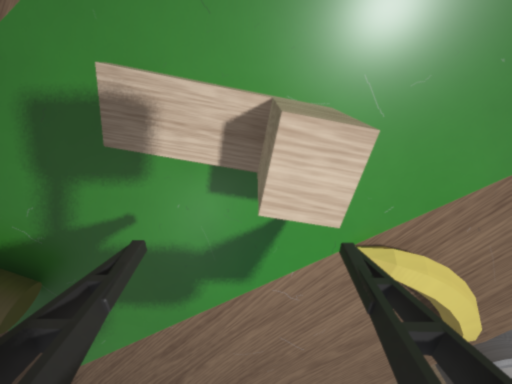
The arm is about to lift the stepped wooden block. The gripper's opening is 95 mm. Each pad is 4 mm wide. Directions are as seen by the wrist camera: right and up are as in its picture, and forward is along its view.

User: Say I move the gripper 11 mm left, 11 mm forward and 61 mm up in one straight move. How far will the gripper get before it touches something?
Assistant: About 27 mm

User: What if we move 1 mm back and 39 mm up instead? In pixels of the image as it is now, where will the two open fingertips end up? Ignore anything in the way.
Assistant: [146, 164] and [340, 167]

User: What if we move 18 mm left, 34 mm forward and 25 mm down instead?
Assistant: [143, 272] and [292, 274]

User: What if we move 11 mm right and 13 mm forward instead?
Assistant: [178, 239] and [351, 241]

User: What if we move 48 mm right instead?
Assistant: [244, 245] and [436, 247]

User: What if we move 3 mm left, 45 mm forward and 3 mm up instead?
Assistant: [173, 225] and [312, 227]

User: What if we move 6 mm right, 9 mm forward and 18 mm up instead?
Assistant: [165, 208] and [344, 210]

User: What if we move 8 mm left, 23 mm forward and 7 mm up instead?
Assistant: [150, 224] and [311, 226]

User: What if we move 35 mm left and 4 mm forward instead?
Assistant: [82, 243] and [268, 245]
